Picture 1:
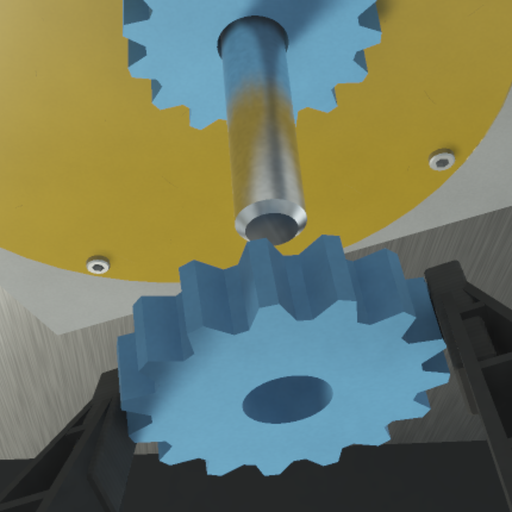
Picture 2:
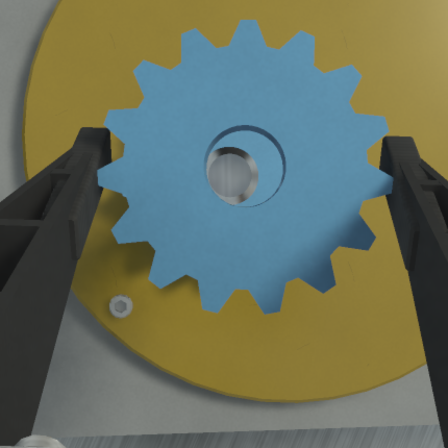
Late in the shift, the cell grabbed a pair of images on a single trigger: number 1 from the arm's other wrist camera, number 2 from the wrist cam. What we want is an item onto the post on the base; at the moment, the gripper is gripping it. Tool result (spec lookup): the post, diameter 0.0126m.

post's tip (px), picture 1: x=271, y=229
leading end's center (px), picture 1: x=276, y=339
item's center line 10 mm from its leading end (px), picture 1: x=286, y=391
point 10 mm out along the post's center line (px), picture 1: x=276, y=277
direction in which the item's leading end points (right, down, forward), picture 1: [-0.14, -0.82, 0.55]
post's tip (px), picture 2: x=229, y=175
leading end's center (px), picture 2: x=244, y=168
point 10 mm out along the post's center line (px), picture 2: x=233, y=172
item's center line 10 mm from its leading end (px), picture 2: x=244, y=166
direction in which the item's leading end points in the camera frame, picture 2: [0.03, 0.06, 1.00]
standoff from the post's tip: 22 mm
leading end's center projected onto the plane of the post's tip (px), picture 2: x=235, y=174
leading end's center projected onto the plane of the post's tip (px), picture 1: x=265, y=232

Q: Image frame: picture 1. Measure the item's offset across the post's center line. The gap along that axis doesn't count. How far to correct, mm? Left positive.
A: -1 mm

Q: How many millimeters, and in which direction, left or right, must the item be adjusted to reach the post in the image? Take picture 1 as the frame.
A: 1 mm, right

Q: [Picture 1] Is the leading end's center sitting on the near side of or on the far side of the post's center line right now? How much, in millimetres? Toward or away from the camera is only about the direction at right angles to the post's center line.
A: 0 mm

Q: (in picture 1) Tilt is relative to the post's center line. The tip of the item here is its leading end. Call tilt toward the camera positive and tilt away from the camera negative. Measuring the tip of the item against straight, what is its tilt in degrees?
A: -2.6°

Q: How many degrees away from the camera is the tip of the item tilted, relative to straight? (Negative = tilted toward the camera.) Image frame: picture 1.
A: 2.6°

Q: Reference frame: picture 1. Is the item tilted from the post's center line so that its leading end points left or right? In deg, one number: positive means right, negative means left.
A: -4.5

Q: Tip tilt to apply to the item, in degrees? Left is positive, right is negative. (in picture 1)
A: -4.5°
